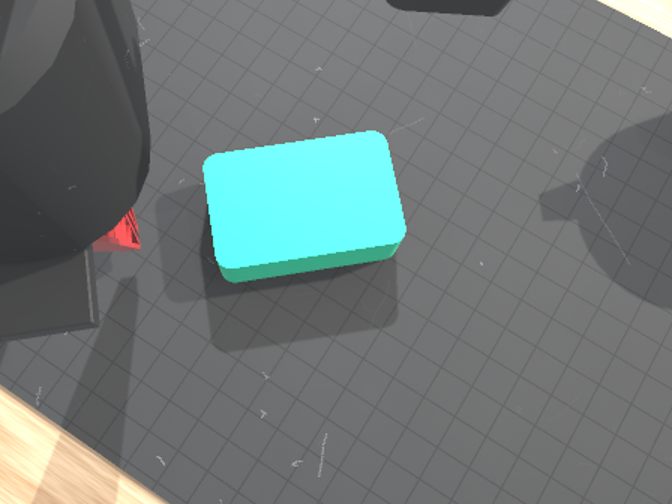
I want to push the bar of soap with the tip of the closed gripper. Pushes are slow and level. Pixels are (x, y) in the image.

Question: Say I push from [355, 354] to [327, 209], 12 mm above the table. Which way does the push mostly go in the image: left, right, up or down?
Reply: up

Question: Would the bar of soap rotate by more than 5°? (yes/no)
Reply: yes
